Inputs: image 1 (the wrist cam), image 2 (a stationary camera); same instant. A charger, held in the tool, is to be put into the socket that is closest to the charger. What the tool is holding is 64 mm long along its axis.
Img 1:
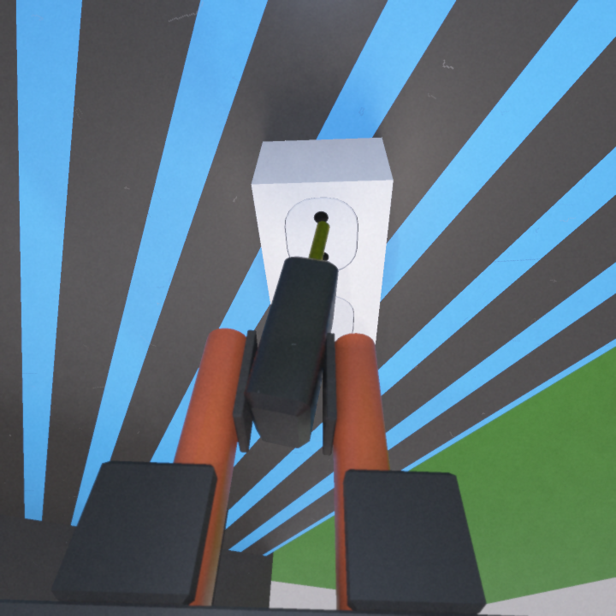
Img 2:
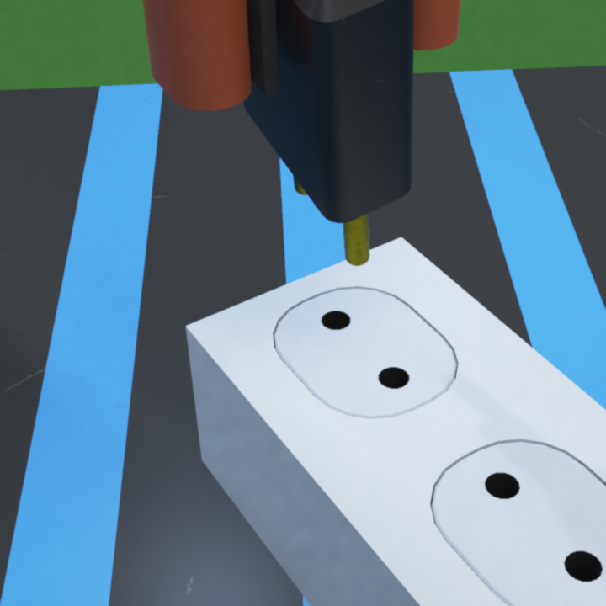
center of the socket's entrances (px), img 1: (321, 238)
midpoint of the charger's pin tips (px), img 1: (322, 245)
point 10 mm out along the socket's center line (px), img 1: (321, 253)
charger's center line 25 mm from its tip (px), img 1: (308, 304)
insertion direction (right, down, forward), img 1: [0.02, -0.70, 0.71]
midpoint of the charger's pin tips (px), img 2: (331, 221)
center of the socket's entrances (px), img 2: (364, 348)
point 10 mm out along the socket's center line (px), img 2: (364, 307)
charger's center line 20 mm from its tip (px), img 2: (325, 146)
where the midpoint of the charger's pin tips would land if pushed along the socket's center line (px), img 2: (331, 312)
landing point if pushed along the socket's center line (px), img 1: (322, 212)
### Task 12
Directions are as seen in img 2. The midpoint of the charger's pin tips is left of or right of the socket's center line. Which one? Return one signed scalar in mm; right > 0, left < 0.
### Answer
-6.1
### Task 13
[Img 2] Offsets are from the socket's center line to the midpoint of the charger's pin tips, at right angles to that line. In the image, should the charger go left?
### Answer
No
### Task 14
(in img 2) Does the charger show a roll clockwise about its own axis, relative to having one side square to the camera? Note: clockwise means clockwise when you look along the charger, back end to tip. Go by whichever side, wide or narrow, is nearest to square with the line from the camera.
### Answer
no
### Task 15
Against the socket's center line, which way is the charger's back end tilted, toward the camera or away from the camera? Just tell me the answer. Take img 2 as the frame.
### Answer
toward
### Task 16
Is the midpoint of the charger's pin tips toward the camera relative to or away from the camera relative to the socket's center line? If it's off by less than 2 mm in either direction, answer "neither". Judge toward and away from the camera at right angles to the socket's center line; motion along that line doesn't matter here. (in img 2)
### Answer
away
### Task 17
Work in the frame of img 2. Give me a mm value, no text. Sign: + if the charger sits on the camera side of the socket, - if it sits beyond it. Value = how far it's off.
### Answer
-10.3
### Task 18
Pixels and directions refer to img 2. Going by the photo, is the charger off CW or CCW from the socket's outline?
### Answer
It's off 4° CW.
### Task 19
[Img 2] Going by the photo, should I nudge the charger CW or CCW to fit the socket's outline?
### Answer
Nudge it 4° CCW.
